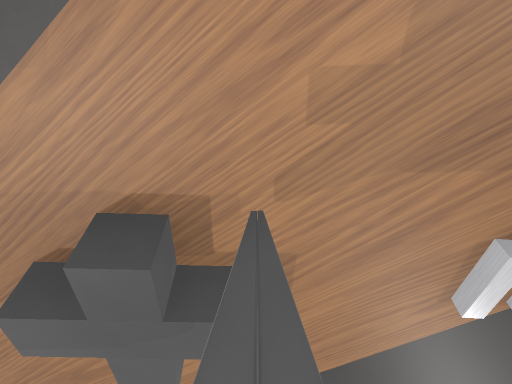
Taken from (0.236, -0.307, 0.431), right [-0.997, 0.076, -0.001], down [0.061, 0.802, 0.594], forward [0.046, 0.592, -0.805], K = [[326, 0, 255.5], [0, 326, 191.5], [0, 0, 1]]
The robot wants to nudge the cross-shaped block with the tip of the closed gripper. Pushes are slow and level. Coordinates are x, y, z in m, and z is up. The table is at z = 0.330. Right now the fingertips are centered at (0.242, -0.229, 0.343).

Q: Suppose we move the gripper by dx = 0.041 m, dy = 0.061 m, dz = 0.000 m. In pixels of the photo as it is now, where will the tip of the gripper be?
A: (180, 322)

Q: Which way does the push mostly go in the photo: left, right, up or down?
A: down

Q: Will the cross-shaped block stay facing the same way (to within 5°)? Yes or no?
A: No

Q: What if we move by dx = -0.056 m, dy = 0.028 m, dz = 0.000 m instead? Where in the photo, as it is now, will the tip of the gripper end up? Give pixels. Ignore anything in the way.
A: (401, 264)

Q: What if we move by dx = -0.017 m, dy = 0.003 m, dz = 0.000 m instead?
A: (305, 224)
